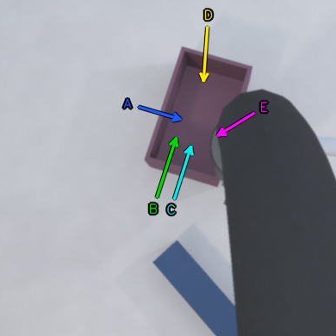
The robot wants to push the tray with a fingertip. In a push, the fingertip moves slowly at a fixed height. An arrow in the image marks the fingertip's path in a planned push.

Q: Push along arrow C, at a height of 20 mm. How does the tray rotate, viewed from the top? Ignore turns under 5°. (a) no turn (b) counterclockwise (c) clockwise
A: a

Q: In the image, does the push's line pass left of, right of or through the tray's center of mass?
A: Through it

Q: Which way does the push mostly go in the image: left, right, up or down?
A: up

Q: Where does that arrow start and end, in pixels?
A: From [174, 198] to [190, 146]
